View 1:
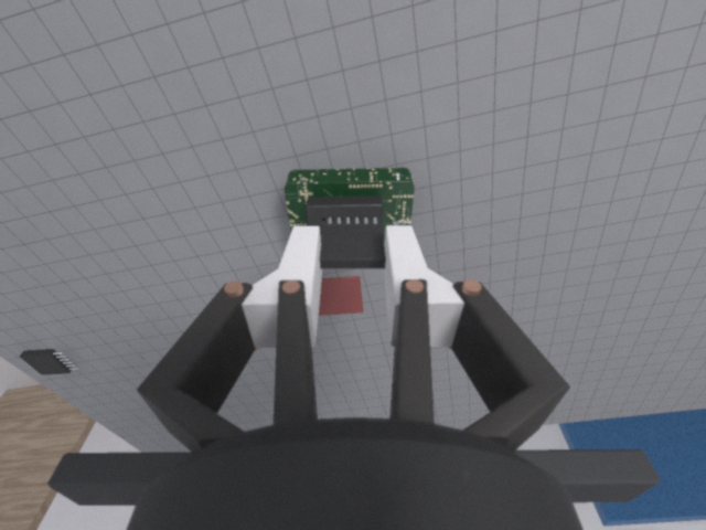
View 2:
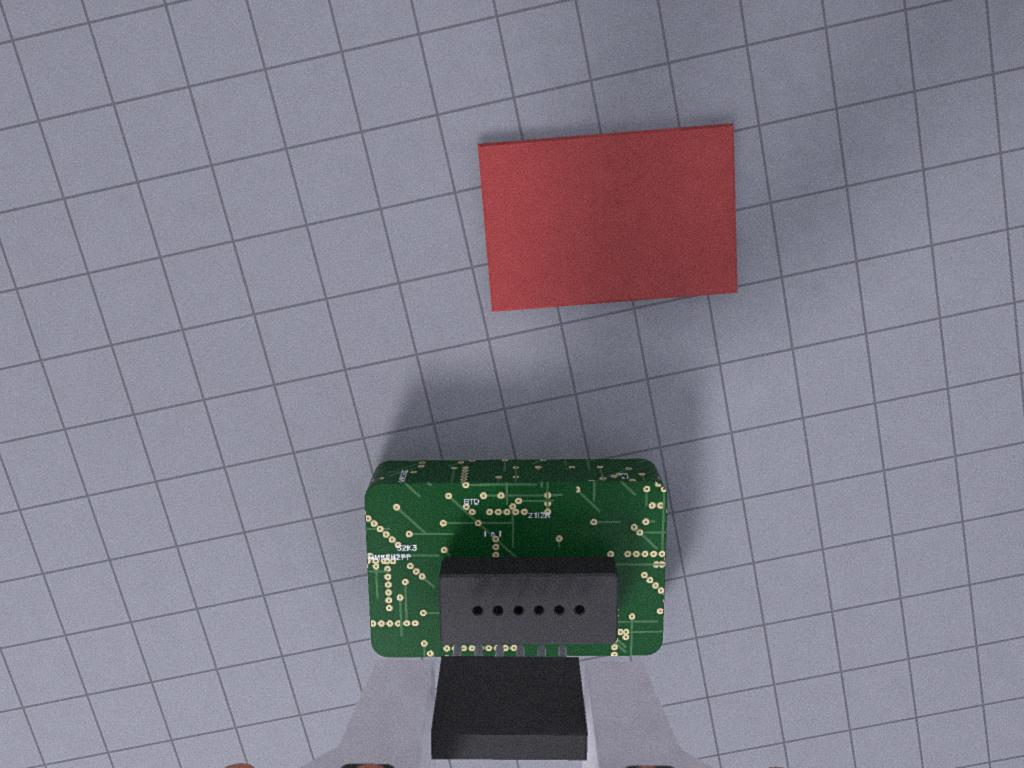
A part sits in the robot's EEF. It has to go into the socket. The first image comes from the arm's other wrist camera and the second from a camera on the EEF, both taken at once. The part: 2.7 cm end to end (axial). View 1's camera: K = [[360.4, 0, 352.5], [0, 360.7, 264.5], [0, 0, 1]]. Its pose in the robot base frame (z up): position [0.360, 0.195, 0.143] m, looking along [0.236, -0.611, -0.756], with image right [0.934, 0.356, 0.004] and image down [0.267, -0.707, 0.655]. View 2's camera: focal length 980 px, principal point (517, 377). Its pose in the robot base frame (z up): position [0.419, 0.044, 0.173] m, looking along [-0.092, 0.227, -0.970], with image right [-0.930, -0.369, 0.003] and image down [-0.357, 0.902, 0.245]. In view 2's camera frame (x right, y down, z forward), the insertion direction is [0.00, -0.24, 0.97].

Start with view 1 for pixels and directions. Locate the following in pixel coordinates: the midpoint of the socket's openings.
(344, 219)
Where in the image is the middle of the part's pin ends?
(352, 219)
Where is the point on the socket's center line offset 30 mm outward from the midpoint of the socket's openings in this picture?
(343, 268)
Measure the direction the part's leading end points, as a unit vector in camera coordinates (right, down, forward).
[0.00, -0.65, 0.76]
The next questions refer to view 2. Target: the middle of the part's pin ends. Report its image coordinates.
(510, 648)
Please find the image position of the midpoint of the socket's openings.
(528, 610)
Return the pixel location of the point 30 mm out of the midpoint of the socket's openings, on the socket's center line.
(531, 710)
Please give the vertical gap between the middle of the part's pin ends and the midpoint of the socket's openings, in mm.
5.7 mm
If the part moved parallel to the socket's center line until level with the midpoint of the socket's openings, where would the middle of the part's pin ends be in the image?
(510, 631)
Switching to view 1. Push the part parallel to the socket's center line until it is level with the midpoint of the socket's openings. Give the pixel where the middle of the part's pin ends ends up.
(352, 211)
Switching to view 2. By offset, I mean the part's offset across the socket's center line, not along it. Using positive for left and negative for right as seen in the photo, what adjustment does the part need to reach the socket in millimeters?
-3.2 mm
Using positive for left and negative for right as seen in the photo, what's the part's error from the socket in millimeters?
+3.2 mm
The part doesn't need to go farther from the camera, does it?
No, it doesn't.
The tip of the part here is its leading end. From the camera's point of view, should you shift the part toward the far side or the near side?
The near side
